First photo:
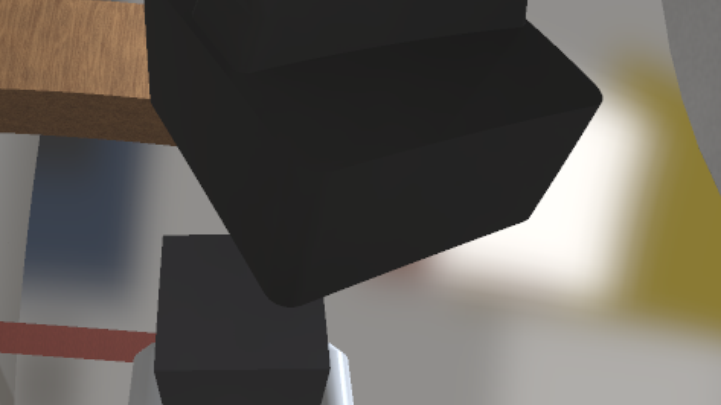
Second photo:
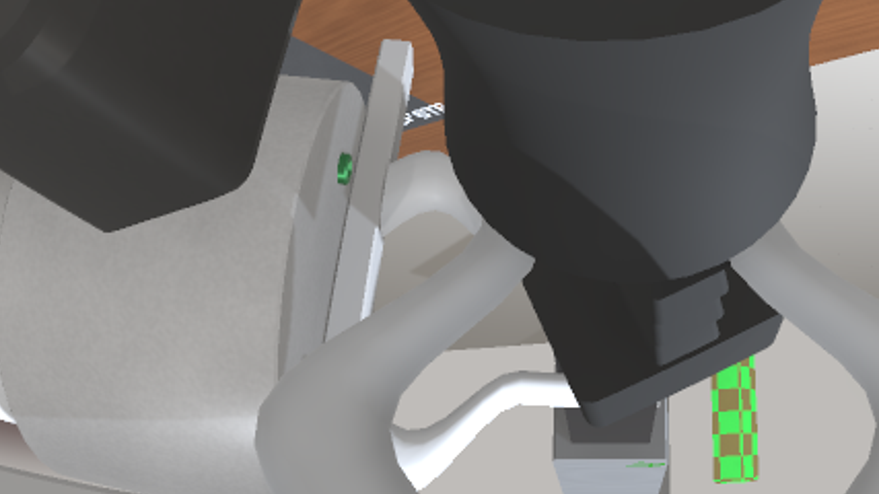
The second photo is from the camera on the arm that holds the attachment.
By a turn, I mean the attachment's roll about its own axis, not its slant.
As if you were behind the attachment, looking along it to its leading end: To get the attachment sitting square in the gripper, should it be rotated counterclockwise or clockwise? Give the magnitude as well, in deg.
25° clockwise
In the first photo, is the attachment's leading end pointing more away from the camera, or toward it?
Away
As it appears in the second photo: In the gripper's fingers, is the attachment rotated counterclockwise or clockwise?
Counterclockwise
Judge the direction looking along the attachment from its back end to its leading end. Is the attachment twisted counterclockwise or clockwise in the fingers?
Counterclockwise
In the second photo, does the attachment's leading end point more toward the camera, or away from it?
Away
